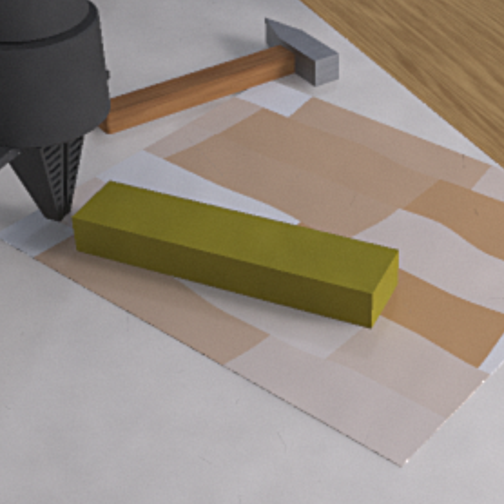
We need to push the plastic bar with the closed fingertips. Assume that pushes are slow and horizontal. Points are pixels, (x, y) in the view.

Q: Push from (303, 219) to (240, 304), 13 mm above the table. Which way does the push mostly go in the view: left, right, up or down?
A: down

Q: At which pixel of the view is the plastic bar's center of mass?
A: (232, 250)

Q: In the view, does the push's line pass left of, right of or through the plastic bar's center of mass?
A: Right of it

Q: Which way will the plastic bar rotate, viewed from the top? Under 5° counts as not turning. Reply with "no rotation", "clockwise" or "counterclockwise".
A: clockwise
